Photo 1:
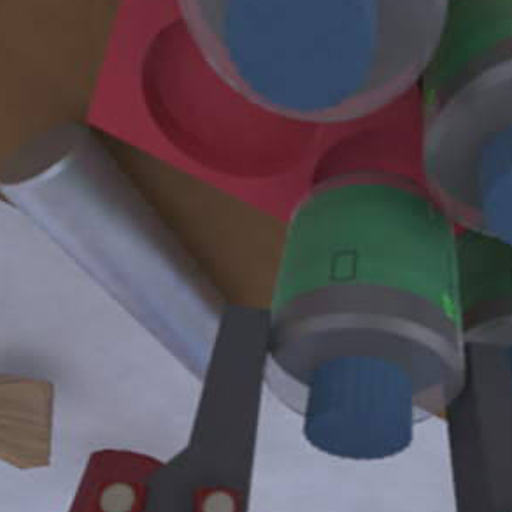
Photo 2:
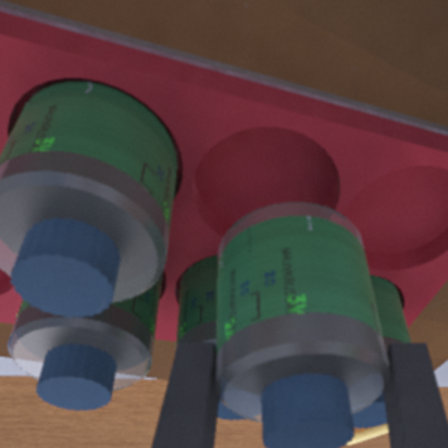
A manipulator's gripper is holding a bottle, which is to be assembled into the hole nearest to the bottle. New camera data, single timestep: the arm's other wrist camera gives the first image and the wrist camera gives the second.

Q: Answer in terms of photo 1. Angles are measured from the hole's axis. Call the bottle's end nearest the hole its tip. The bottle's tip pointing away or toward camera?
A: away
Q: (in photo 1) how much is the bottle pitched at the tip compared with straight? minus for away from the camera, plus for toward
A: -3°
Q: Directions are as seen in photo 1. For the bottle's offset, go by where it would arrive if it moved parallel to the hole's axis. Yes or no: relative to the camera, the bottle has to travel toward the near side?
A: No
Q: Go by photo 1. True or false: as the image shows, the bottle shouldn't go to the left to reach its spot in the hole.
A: True
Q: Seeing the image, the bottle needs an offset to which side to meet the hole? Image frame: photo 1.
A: The right
